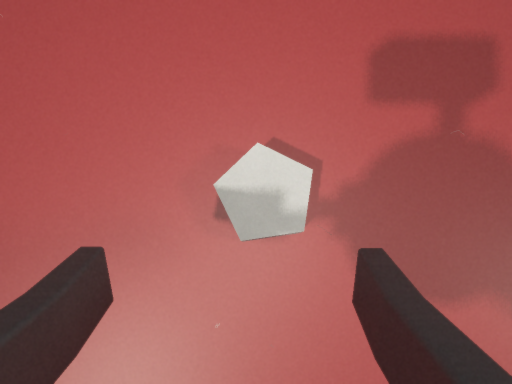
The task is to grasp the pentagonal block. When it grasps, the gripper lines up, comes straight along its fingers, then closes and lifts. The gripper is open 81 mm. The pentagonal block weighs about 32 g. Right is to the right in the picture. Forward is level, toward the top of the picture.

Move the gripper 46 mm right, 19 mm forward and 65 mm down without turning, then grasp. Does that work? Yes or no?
No

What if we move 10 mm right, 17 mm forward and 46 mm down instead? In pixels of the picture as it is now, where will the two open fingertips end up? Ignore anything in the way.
[177, 230] and [346, 231]

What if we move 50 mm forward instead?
[120, 130] and [347, 130]

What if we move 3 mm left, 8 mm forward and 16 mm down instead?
[122, 251] and [334, 252]
